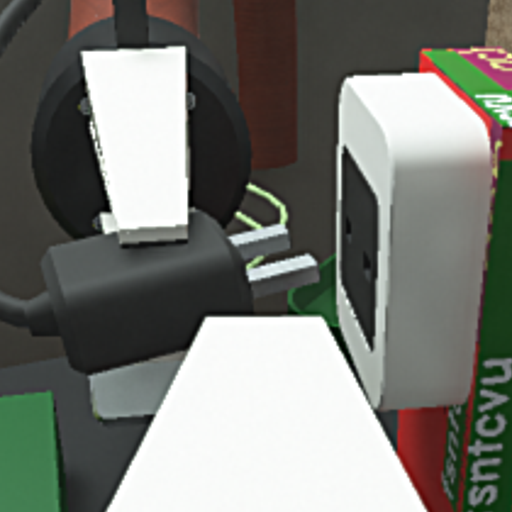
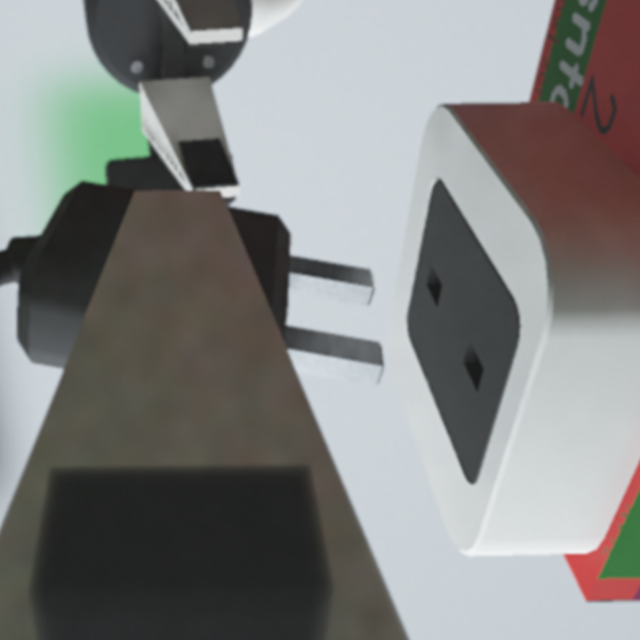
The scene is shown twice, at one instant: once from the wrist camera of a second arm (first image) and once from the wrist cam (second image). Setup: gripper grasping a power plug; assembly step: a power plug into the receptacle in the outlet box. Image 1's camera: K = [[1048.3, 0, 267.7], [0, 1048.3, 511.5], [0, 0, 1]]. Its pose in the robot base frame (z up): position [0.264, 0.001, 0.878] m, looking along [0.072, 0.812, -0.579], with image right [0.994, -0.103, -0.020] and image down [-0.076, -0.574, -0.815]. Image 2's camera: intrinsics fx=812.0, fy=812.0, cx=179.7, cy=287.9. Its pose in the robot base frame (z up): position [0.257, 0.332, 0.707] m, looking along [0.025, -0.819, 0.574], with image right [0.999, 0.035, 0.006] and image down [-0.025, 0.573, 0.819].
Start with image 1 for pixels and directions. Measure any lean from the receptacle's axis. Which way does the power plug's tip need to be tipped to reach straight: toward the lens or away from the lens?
Toward the lens, by 5.8°.

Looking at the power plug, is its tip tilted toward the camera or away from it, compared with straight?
away

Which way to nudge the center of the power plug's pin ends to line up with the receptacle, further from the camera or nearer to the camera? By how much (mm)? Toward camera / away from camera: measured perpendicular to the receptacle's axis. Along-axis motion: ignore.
further, 0.1 mm

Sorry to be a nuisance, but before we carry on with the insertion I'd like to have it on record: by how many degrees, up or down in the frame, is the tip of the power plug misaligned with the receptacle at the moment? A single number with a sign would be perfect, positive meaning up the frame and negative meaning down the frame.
+10.1°

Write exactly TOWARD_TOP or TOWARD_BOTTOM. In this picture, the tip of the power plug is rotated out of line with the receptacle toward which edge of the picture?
TOWARD_TOP

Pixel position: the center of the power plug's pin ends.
(301, 250)

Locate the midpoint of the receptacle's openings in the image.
(357, 247)

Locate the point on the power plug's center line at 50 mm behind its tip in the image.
(84, 306)

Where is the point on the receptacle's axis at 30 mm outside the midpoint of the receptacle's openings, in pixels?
(225, 255)

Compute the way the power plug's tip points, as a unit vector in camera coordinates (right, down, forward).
[0.95, -0.28, 0.14]

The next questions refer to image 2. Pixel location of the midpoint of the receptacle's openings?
(452, 322)

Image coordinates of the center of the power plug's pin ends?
(375, 323)

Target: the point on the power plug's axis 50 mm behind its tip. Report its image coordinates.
(82, 270)

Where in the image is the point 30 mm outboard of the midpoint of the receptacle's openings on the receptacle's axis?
(272, 325)

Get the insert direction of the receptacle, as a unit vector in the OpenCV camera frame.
[1.00, -0.02, 0.01]

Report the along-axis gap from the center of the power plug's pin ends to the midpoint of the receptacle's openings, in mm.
12.8 mm

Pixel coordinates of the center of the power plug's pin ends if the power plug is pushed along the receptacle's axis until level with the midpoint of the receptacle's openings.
(452, 322)

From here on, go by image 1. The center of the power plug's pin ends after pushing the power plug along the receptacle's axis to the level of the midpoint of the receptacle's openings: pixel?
(357, 247)

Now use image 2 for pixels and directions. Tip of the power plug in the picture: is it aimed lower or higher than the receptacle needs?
lower

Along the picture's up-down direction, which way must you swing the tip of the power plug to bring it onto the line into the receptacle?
Upward
